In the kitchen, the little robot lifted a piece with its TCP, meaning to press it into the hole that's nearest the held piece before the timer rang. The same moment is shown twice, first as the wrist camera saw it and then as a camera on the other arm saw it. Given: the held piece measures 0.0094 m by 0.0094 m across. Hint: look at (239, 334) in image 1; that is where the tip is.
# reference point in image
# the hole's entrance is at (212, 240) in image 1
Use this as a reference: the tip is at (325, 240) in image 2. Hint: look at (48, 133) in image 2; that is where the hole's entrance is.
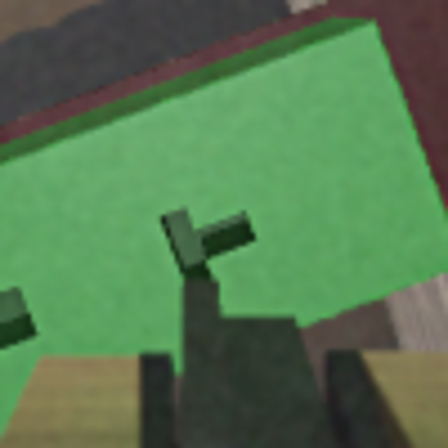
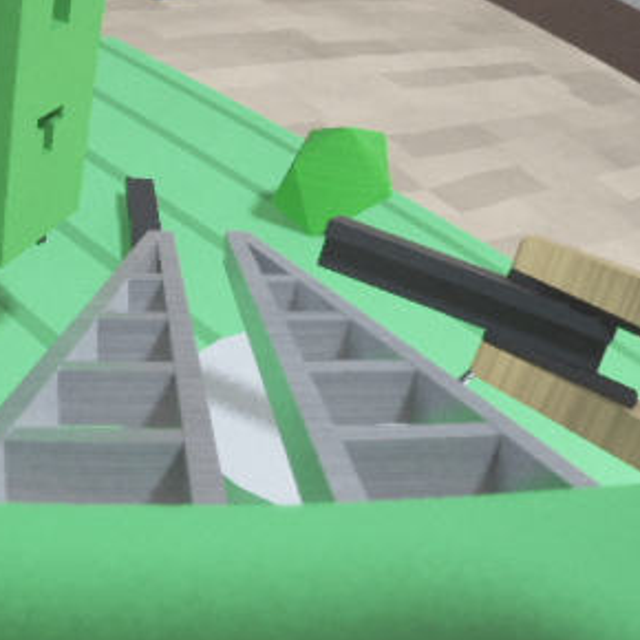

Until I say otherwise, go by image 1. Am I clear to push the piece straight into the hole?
No. Roll the piece 20° anticlockwise, as seen from its tail end. Then slide it straight in.
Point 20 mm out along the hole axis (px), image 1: (219, 265)
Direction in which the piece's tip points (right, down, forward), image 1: [0.03, -0.11, 0.99]
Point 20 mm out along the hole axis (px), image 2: (133, 165)
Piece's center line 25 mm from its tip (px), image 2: (452, 287)
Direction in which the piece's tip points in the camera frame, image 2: [-0.86, -0.34, 0.37]
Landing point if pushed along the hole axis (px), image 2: (48, 132)
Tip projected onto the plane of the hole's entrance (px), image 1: (211, 240)

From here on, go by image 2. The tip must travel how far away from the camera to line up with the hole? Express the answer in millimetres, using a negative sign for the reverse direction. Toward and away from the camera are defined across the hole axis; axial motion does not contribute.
0.0
